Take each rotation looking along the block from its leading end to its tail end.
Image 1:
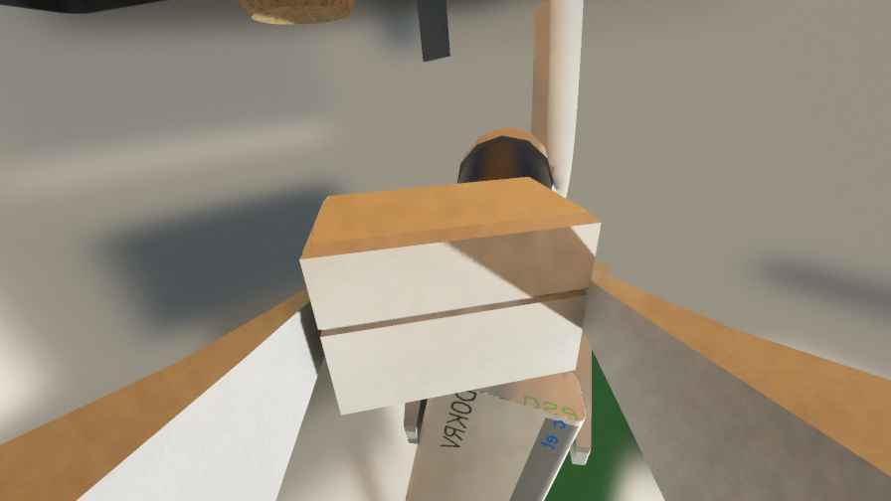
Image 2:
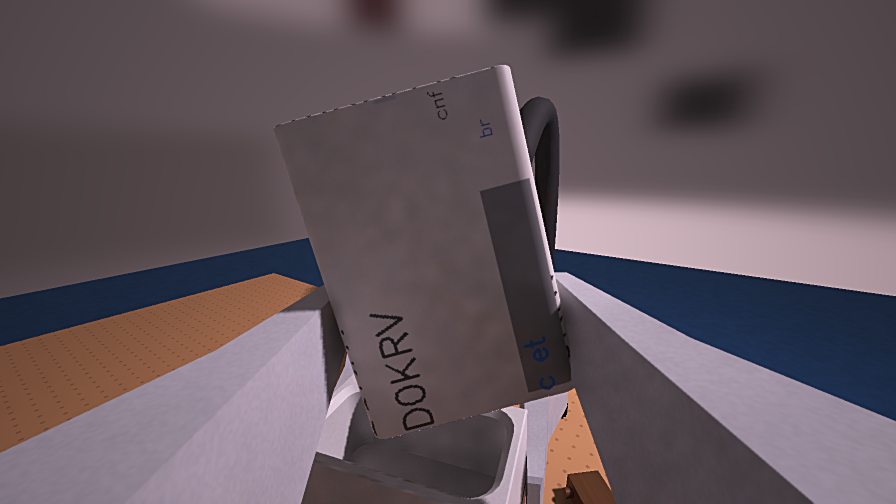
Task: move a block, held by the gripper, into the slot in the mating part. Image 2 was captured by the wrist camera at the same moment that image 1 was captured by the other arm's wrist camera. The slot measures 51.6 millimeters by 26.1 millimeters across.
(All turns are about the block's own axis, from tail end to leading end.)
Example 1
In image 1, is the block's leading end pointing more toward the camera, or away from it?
toward
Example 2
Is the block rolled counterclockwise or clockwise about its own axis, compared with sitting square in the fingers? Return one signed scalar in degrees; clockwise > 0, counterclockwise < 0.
2
